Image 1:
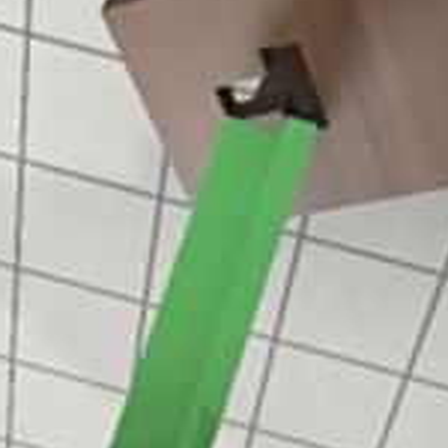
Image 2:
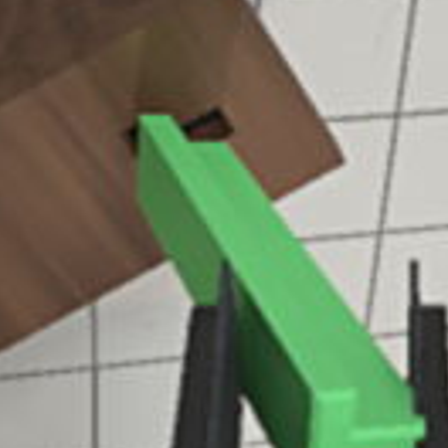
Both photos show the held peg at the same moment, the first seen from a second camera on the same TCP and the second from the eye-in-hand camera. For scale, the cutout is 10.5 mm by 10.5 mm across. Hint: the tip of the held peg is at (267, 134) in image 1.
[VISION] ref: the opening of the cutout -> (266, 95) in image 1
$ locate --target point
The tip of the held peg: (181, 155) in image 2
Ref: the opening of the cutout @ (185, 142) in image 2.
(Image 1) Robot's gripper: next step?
Swing the held peg's rear end 19° towards the camera, pivoting on its leading end. Twist it 34° counterclockwise, as seen from its rear end. Move the held peg 1.5 mm left and 1.3 mm towards the camera. Then guide it straight in.
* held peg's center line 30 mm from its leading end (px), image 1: (181, 389)
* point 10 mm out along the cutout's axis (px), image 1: (244, 152)
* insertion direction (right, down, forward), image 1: [0.27, -0.76, 0.60]
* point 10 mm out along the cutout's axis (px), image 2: (203, 199)
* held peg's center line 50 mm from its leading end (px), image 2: (309, 350)
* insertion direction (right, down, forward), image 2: [-0.27, -0.68, 0.69]
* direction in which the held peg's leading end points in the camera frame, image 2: [-0.30, -0.41, 0.86]
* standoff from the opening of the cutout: 4.2 mm
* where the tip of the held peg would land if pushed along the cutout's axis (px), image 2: (173, 132)
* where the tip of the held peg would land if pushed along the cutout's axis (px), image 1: (276, 110)
